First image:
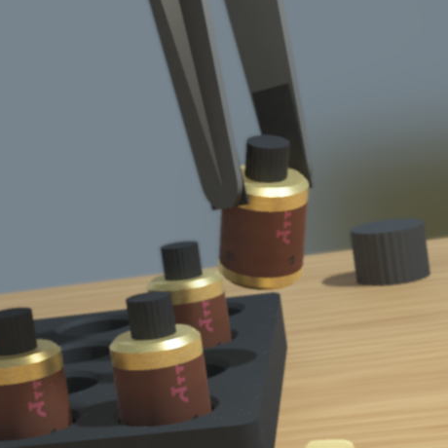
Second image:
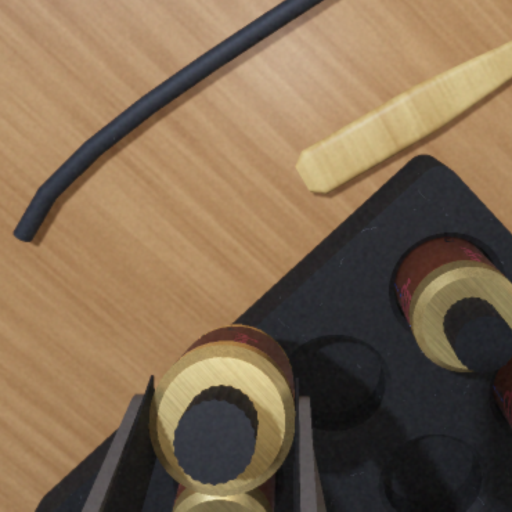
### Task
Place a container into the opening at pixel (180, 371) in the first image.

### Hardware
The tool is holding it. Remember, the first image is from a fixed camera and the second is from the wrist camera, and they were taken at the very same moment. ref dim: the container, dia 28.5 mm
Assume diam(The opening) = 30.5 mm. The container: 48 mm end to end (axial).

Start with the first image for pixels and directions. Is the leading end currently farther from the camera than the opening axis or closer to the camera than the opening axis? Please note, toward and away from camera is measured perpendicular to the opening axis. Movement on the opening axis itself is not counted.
Farther
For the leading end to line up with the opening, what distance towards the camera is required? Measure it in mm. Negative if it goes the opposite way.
3.7
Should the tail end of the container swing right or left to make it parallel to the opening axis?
Left
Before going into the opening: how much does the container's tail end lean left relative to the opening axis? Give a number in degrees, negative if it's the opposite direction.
-10.1
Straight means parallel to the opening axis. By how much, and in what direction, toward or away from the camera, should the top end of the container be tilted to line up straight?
13.3° away from the camera
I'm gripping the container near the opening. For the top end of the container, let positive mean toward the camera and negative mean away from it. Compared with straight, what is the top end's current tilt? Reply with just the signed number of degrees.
13.3
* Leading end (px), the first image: [259, 275]
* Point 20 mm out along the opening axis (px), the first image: [171, 314]
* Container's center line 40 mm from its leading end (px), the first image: [266, 164]
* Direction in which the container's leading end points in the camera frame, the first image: [-0.02, 0.95, 0.33]
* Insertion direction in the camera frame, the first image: [0.15, 0.98, 0.09]
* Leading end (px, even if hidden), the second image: [236, 382]
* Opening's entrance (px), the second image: [335, 388]
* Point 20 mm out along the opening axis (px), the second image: [340, 426]
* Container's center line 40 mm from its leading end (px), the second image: [219, 428]
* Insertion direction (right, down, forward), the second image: [-0.01, -0.19, 0.98]
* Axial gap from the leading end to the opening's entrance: 28.4 mm
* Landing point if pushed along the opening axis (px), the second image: [244, 333]
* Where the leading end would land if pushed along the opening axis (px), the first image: [271, 356]
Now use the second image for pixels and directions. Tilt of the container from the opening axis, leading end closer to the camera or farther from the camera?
Farther
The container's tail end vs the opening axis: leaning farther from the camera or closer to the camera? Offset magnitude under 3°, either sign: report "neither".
Closer
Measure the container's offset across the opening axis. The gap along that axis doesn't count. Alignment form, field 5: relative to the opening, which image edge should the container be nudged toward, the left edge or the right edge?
Right edge
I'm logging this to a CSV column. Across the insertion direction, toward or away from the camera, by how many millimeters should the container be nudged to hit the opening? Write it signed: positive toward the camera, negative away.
-17.2
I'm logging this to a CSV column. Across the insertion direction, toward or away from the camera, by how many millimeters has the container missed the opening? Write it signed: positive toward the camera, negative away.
17.2
